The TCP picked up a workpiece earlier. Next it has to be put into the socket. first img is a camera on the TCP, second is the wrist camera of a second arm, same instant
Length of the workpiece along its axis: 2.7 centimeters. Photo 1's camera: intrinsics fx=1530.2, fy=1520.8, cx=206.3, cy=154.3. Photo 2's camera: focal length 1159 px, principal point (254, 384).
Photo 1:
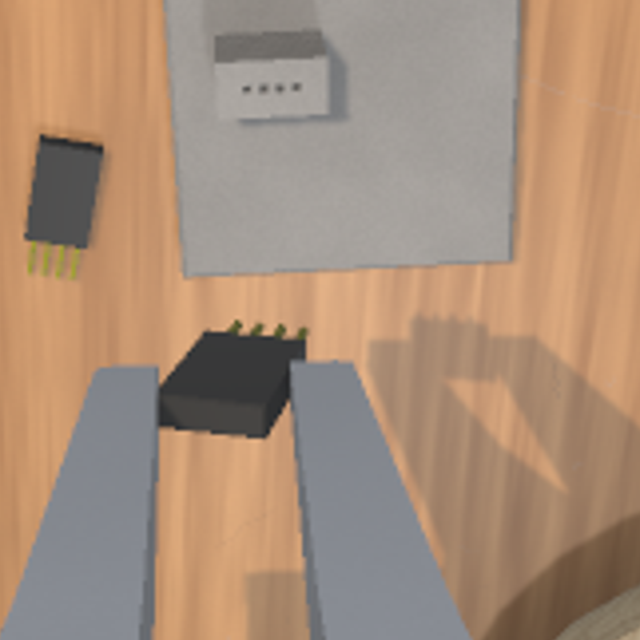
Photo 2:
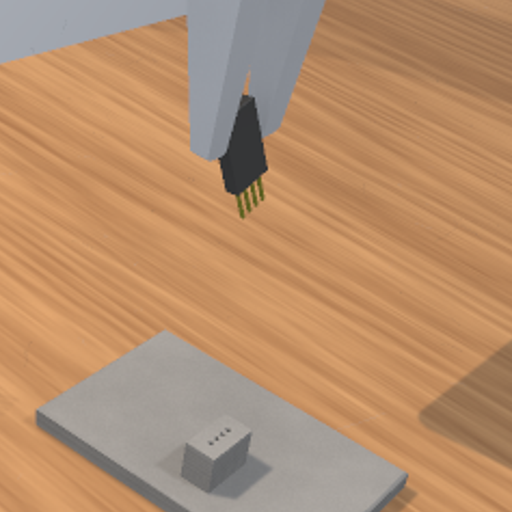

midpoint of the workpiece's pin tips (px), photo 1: (271, 327)
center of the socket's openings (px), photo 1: (272, 89)
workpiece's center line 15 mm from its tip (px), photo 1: (238, 374)
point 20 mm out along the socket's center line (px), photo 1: (278, 142)
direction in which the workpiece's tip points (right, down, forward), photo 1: [0.27, -0.22, 0.94]
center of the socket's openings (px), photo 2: (219, 436)
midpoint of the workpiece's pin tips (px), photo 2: (252, 208)
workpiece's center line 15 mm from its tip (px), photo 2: (241, 153)
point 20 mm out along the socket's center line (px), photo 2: (230, 379)
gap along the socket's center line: 72.0 mm
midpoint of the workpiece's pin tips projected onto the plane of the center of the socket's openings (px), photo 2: (210, 440)
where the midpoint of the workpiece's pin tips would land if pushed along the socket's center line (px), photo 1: (251, 85)
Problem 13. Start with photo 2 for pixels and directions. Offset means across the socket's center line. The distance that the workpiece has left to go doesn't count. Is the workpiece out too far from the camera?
No
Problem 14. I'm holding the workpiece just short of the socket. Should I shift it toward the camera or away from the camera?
I should shift it away from the camera.
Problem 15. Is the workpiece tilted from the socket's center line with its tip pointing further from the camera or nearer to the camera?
further
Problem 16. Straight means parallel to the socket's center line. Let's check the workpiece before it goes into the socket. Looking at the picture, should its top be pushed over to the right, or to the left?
Right
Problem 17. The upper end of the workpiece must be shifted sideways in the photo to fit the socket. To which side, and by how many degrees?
Right, 18°
